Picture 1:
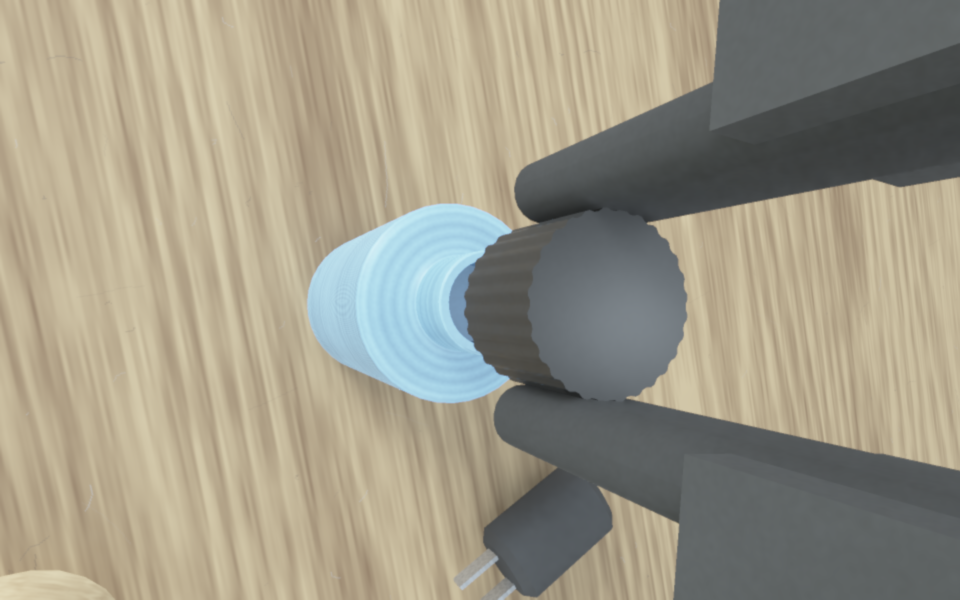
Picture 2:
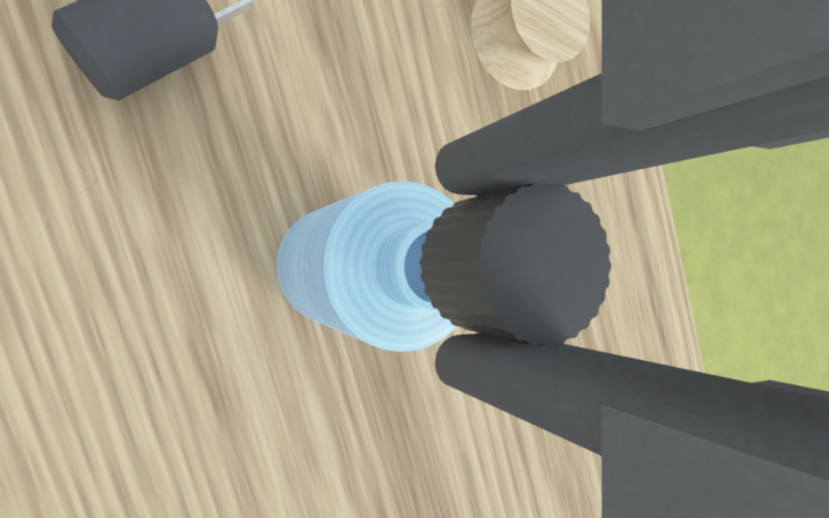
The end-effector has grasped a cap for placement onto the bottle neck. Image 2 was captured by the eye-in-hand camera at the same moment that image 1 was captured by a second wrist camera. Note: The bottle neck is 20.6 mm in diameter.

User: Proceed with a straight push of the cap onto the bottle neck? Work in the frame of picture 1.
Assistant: Yes. It's lined up and straight, so slide it straight on.
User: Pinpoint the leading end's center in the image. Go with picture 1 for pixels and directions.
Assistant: (536, 305)
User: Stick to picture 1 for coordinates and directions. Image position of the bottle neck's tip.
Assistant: (489, 302)
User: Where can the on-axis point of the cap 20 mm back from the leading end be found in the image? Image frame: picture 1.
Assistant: (609, 305)
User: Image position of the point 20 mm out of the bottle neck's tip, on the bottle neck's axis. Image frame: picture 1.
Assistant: (540, 302)
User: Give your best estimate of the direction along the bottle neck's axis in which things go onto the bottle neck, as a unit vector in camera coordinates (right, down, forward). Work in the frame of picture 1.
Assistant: [-0.41, 0.00, 0.91]
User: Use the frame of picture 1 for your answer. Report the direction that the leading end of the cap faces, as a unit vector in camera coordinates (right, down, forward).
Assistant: [-0.41, 0.00, 0.91]
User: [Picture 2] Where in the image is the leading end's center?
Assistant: (480, 264)
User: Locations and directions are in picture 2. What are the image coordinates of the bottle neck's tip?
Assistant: (438, 266)
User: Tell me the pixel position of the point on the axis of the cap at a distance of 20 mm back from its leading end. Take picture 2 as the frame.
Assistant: (546, 264)
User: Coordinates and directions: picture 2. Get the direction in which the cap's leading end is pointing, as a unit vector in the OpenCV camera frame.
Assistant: [-0.41, 0.00, 0.91]
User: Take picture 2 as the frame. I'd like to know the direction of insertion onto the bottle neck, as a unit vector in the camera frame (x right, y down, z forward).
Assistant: [-0.41, 0.00, 0.91]
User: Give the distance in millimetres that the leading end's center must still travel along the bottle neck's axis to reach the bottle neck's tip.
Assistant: 18 mm
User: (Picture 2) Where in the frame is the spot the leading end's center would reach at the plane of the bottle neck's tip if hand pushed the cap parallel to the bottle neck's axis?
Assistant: (437, 264)
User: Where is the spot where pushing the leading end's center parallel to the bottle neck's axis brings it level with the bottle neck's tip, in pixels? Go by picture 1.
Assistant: (489, 305)
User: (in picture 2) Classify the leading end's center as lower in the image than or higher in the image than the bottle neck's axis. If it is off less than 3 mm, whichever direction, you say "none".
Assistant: none
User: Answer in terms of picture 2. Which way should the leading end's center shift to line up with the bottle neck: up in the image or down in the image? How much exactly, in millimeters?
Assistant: Down, 1 mm
